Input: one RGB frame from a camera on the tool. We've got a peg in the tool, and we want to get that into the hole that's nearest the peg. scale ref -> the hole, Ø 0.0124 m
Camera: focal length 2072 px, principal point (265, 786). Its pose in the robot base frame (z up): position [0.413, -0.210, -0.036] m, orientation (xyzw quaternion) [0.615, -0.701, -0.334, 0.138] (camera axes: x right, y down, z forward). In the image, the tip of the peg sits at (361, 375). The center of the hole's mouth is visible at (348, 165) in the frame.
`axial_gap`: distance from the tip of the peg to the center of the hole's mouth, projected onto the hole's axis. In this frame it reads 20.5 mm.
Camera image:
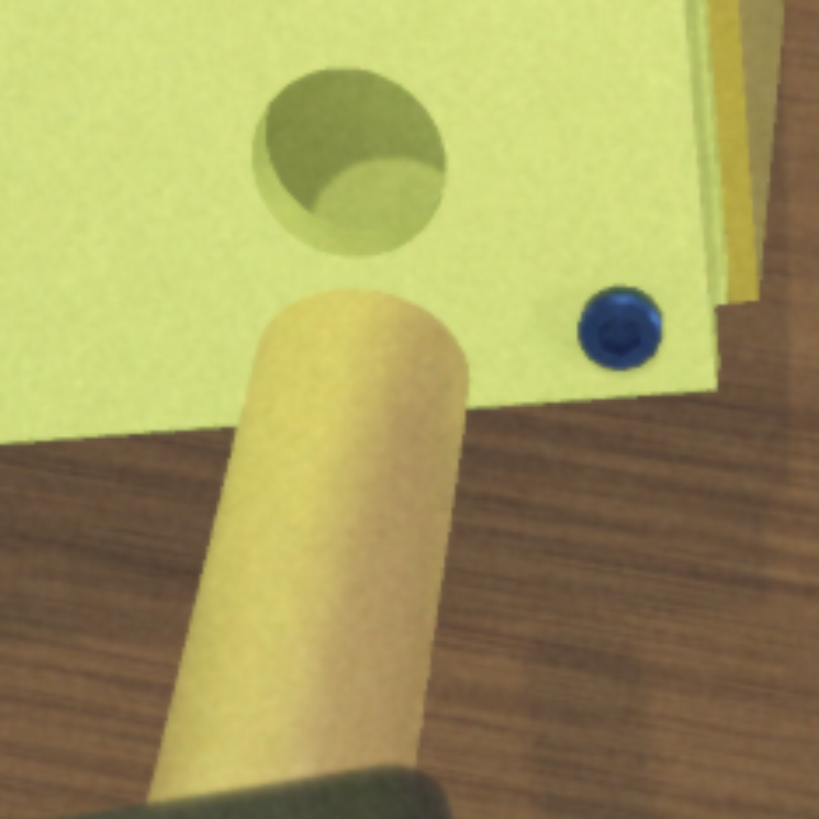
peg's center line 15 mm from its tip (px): (324, 570)
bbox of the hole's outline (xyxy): [252, 67, 446, 257]
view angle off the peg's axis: 42 deg
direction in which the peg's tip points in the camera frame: [0.16, -0.79, 0.60]
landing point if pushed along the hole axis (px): (421, 215)
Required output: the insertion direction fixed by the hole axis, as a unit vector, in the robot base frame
[0.00, 0.00, -1.00]
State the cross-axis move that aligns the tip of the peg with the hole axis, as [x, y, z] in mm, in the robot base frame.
[3.8, 4.0, 0.0]
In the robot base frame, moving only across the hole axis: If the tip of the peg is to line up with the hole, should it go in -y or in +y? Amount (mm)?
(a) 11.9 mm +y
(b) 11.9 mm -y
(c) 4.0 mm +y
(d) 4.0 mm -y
c
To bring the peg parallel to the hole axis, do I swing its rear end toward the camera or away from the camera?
toward
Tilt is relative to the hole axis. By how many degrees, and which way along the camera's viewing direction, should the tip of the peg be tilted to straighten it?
10° away from the camera
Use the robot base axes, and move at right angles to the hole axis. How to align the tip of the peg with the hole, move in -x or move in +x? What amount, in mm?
3.8 mm +x
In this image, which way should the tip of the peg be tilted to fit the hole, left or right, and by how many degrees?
Right, 7 degrees
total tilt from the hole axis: 12 deg
